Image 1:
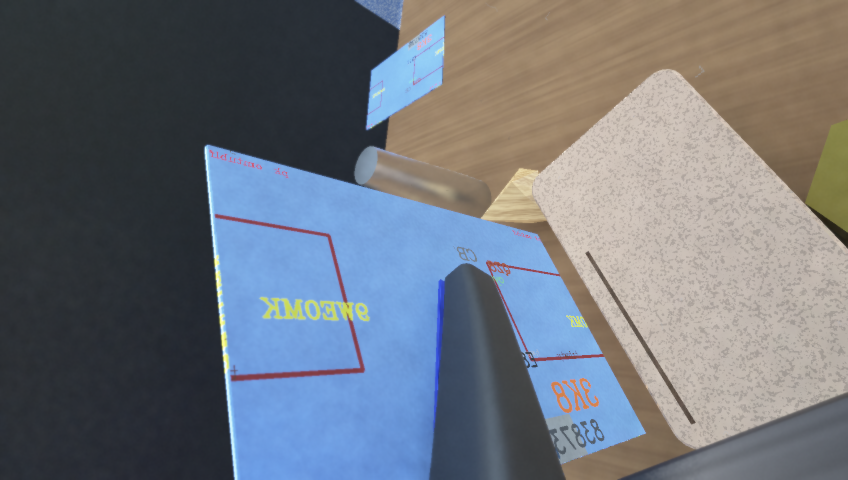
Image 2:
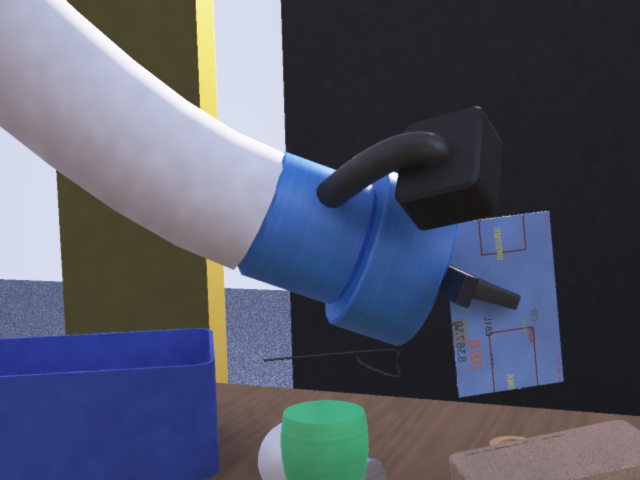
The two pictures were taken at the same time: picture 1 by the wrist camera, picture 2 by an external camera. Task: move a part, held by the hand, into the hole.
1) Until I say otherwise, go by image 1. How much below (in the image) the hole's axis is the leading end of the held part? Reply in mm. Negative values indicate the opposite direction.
-2
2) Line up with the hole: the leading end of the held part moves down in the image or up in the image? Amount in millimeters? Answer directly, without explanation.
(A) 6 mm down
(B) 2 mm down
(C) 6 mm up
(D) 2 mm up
B
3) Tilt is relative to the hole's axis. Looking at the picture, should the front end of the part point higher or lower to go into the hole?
higher
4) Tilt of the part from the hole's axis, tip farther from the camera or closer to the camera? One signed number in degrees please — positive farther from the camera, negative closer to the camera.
-2
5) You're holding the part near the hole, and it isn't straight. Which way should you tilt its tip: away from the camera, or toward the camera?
away
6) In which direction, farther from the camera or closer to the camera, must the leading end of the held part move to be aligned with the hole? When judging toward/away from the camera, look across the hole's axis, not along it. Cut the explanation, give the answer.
closer
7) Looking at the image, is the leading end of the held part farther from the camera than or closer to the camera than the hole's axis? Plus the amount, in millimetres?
farther, 1 mm
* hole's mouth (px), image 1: [634, 329]
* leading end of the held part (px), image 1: [584, 322]
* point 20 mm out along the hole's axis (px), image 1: [604, 331]
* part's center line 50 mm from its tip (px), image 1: [439, 316]
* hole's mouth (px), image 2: [513, 445]
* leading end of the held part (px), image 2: [511, 389]
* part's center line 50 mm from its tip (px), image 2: [502, 290]
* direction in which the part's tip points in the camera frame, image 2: [0.11, 0.99, 0.11]
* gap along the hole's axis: 28 mm
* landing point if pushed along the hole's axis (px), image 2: [518, 444]
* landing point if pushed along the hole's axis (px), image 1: [629, 321]
